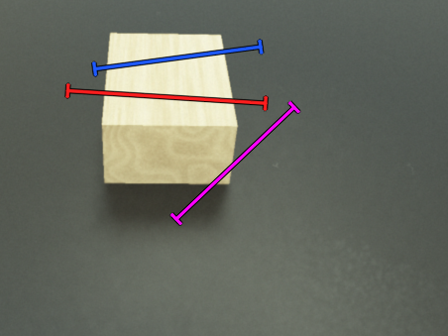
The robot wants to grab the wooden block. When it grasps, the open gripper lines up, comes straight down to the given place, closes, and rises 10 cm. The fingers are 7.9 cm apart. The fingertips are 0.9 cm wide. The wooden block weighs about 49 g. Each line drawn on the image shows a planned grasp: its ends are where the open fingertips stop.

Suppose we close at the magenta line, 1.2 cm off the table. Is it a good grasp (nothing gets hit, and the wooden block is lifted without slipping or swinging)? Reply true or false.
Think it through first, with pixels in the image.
Open fingertips: (176, 219) and (294, 107)
Way in: clear.
The fingers overlap it by 1.6 cm from their tips.
They meet a corner or a slope.
That's too steep for friction to hold.
Answer: false
